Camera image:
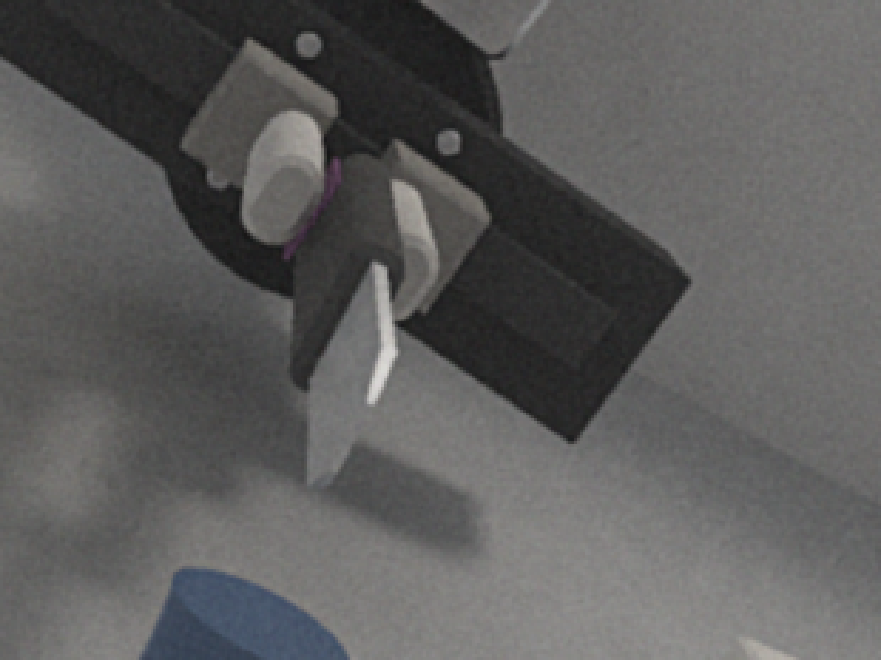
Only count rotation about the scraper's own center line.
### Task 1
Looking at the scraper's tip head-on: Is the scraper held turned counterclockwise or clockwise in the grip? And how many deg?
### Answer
counterclockwise, 7°

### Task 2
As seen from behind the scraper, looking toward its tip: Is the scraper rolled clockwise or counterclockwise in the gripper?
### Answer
clockwise

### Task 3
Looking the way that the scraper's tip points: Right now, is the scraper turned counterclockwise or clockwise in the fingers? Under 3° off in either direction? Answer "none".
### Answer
clockwise
